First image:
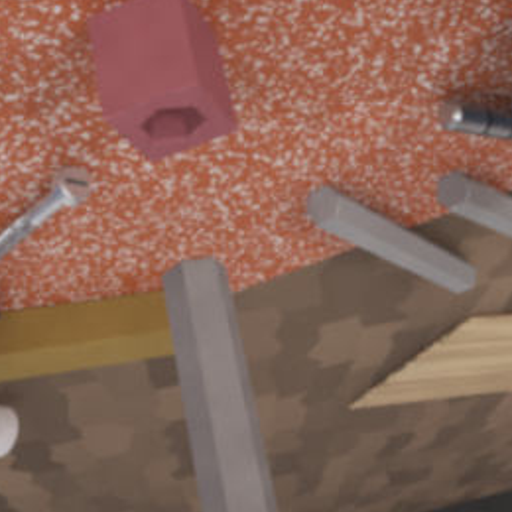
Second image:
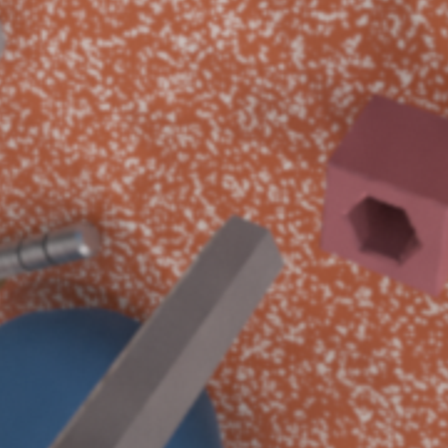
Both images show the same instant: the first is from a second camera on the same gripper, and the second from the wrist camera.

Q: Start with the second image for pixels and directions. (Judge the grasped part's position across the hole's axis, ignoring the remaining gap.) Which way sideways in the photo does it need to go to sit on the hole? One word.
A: right
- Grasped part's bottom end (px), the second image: (250, 246)
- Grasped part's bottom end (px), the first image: (193, 269)
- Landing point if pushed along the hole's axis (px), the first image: (173, 166)
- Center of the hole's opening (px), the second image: (381, 230)
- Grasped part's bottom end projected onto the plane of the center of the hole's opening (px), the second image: (305, 170)
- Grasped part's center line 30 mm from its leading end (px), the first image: (233, 473)
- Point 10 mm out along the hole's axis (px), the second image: (355, 274)
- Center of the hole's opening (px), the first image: (173, 126)
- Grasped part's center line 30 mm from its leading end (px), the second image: (135, 406)
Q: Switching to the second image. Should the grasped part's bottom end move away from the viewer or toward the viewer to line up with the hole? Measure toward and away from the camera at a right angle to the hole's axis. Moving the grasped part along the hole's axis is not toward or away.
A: Away
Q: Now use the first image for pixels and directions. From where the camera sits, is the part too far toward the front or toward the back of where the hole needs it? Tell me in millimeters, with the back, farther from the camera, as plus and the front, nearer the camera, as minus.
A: +12.5 mm
